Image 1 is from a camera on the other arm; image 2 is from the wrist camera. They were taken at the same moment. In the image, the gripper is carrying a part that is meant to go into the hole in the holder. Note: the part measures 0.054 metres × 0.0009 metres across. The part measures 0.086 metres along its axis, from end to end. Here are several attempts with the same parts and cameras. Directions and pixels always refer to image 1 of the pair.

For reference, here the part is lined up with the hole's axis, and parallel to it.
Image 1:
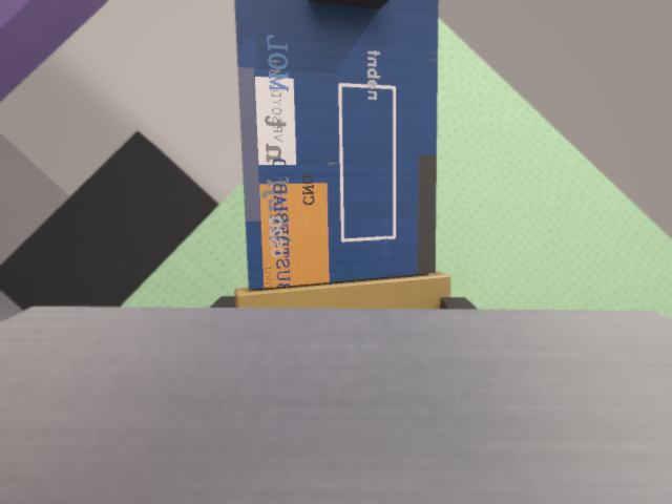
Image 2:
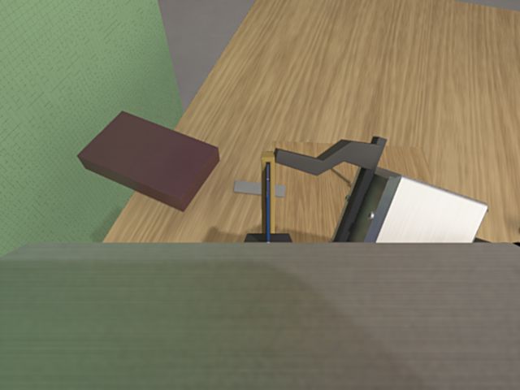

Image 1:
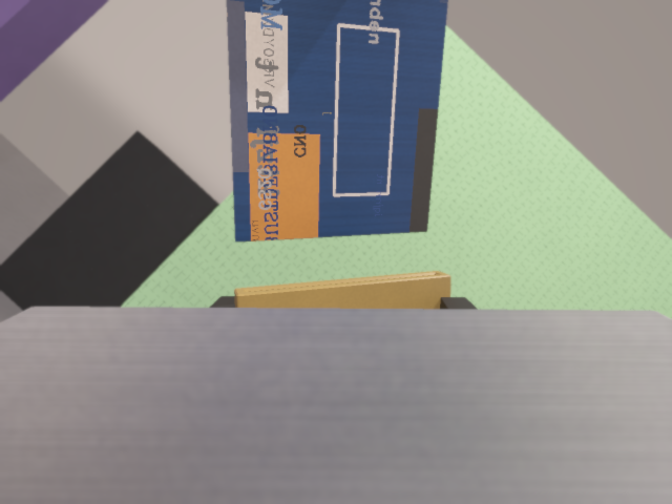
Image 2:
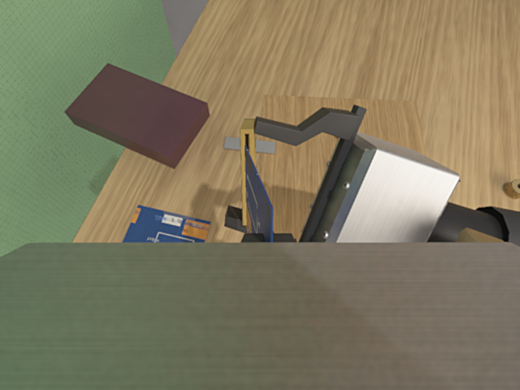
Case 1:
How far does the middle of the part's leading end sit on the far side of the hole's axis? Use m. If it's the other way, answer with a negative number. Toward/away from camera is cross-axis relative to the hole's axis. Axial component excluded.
-0.001

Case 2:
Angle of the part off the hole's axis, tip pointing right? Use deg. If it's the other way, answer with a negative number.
-3

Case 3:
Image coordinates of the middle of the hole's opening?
(347, 281)

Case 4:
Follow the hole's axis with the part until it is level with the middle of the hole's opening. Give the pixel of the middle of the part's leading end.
(338, 282)

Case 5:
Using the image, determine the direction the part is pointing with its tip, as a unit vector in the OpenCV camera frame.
[-0.03, 0.96, 0.29]

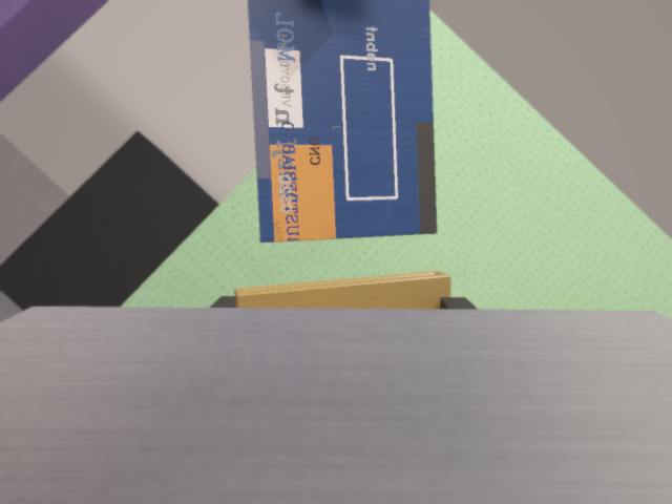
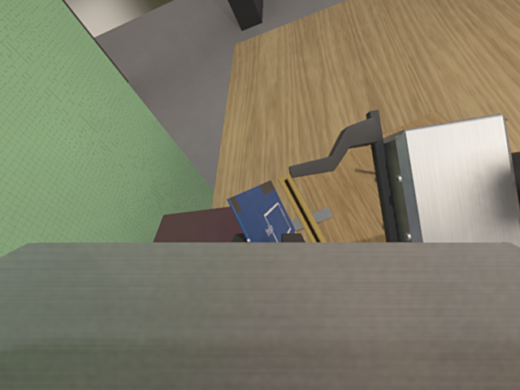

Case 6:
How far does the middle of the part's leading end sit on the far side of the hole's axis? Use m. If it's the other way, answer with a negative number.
0.009

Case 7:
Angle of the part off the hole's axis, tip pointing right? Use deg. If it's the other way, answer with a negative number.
2

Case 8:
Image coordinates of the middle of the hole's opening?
(347, 281)

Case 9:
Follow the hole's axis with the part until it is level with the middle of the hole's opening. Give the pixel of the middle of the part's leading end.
(354, 274)

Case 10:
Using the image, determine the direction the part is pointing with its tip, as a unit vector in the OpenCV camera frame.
[0.04, 1.00, 0.05]

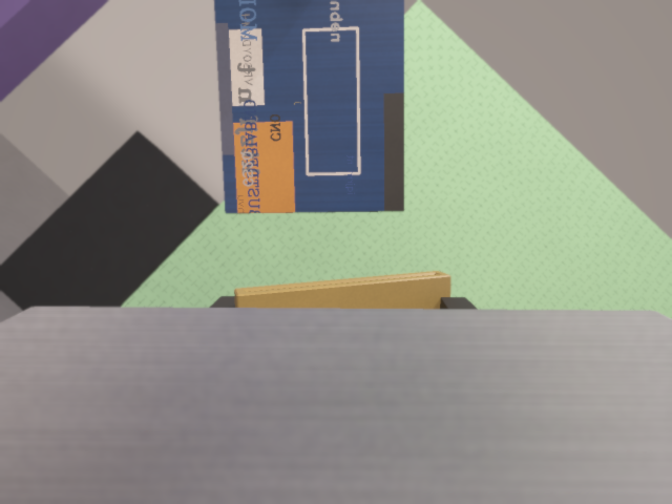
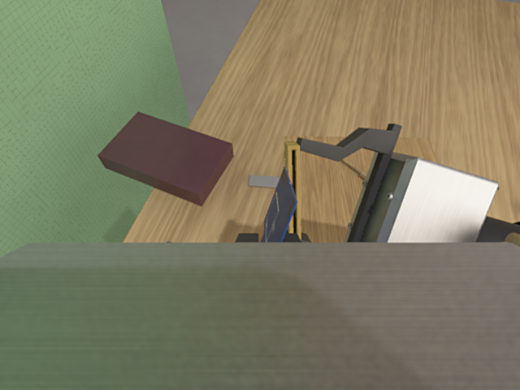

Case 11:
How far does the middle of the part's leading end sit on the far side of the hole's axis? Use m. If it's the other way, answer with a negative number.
0.014

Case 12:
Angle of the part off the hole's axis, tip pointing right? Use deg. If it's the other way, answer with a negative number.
0

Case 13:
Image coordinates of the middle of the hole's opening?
(347, 281)

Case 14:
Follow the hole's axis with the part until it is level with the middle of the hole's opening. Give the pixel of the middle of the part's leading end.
(315, 271)

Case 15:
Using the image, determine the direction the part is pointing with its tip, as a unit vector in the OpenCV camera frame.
[0.02, 0.99, 0.14]

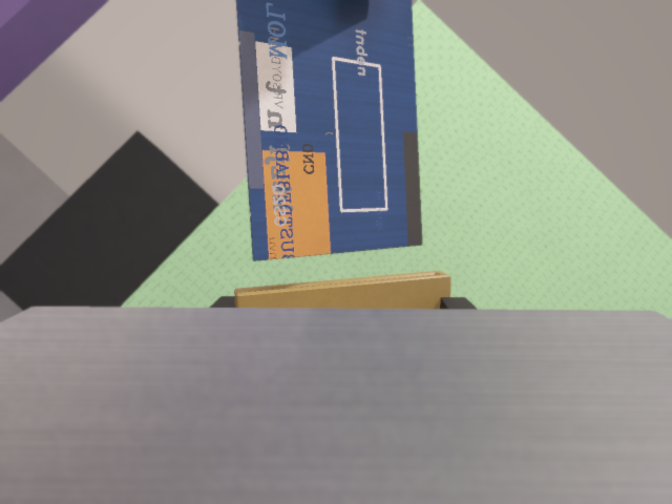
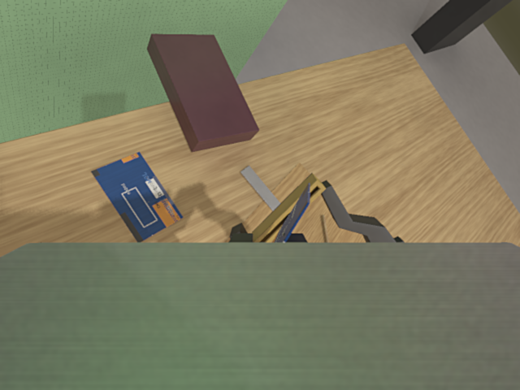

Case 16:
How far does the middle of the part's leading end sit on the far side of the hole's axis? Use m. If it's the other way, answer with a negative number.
0.000

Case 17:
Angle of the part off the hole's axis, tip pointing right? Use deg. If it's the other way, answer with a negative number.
2

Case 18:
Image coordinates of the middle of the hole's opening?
(347, 281)

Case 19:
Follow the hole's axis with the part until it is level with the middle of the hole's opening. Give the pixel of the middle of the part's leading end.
(347, 281)

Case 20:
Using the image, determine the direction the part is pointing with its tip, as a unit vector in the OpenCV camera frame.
[0.05, 1.00, 0.05]

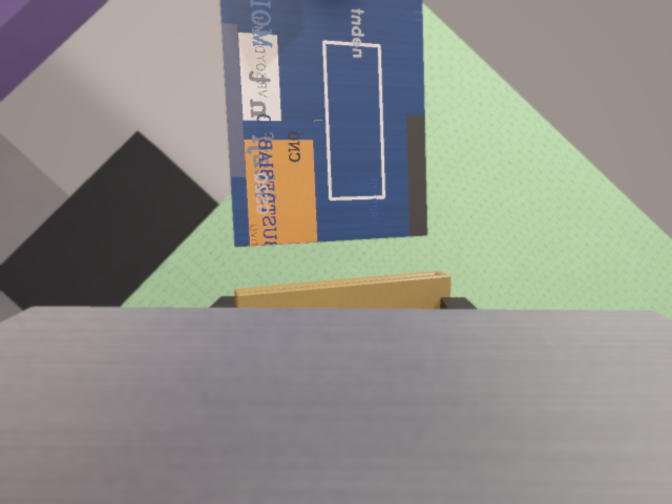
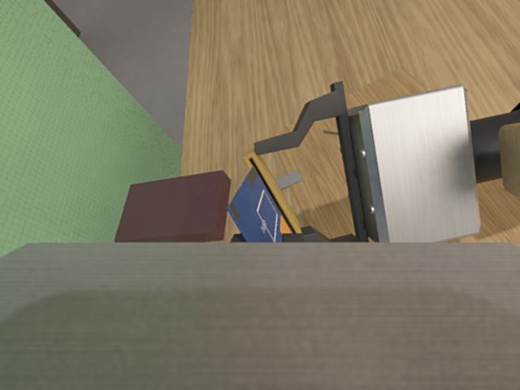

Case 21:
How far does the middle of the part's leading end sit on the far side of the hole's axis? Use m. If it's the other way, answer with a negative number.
-0.001

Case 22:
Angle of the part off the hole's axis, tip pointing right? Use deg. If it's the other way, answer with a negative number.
1

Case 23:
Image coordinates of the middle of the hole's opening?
(347, 281)

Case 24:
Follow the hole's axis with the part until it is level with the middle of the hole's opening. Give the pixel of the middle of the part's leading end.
(337, 282)

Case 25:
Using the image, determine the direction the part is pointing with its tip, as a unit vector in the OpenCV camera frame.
[0.04, 1.00, 0.09]
